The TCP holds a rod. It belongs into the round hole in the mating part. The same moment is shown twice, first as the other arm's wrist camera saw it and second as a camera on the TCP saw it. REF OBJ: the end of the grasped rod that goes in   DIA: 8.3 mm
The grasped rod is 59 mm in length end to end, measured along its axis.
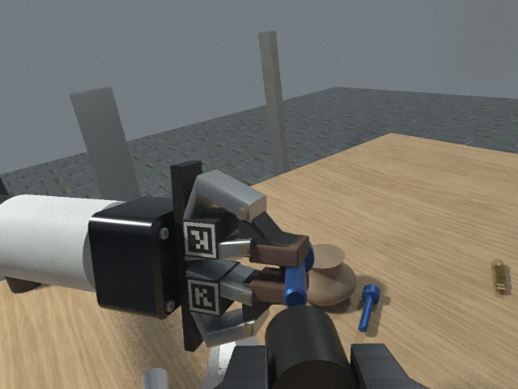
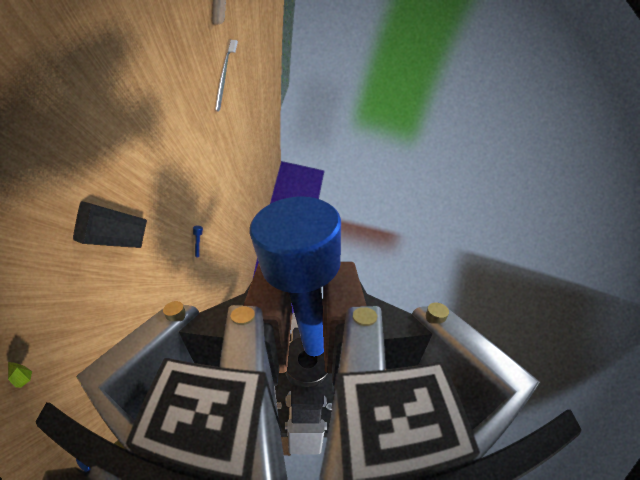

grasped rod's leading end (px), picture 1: [295, 300]
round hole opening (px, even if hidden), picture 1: [300, 335]
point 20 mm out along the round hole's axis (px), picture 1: [292, 300]
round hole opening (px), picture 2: [307, 359]
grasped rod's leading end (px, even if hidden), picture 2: [314, 347]
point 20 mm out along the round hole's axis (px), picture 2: [310, 346]
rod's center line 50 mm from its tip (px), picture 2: [299, 252]
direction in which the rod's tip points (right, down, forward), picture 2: [0.07, 0.75, 0.65]
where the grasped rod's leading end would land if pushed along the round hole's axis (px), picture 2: [312, 357]
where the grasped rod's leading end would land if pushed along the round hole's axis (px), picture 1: [302, 330]
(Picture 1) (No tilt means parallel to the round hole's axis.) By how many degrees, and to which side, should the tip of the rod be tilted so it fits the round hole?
6° to the right
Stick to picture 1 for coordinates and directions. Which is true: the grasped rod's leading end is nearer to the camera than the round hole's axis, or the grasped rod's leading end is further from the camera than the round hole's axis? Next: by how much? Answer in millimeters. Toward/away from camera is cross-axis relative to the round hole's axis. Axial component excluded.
nearer, 2 mm
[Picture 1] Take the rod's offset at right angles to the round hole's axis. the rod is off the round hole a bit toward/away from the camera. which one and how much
toward, 2 mm
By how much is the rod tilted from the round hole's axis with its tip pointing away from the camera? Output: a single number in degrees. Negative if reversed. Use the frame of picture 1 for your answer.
-9
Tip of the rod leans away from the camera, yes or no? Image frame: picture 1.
No
